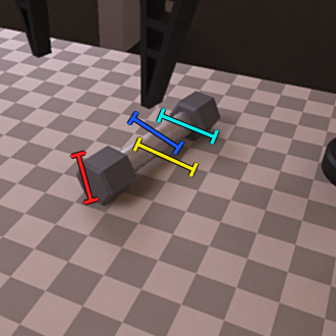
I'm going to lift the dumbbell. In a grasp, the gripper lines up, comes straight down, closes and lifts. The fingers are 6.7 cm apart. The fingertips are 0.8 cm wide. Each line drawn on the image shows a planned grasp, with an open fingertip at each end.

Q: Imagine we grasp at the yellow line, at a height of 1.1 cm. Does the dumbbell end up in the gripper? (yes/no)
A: yes
